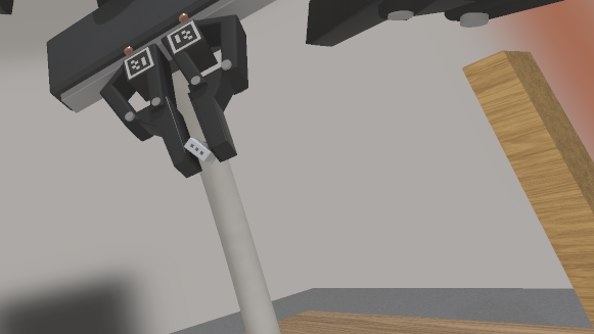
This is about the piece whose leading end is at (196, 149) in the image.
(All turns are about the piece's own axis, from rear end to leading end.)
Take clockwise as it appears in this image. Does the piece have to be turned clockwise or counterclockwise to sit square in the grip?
Clockwise
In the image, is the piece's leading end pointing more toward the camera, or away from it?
Toward
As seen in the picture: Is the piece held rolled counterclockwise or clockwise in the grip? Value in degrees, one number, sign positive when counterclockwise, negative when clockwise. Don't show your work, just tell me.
27.6
